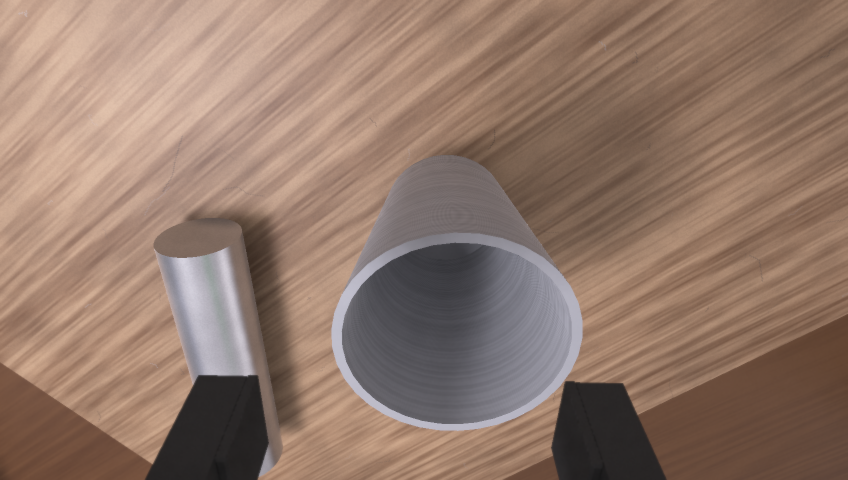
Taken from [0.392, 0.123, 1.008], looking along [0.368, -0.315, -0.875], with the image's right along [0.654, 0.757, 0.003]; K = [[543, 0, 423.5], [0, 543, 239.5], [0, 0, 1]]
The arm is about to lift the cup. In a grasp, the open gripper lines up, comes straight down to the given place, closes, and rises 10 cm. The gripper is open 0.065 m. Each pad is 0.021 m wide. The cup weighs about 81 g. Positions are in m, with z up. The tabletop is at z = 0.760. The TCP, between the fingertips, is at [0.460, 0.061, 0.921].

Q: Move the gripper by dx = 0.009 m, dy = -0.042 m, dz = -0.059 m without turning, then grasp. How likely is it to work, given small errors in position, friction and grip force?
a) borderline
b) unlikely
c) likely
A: a

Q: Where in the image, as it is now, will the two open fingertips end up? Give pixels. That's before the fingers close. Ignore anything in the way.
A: [246, 352] and [434, 356]

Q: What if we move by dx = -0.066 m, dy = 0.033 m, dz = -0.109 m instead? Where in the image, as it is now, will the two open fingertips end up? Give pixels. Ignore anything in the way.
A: [262, 6] and [457, 12]

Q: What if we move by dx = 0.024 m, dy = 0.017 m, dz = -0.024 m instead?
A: [398, 358] and [641, 362]
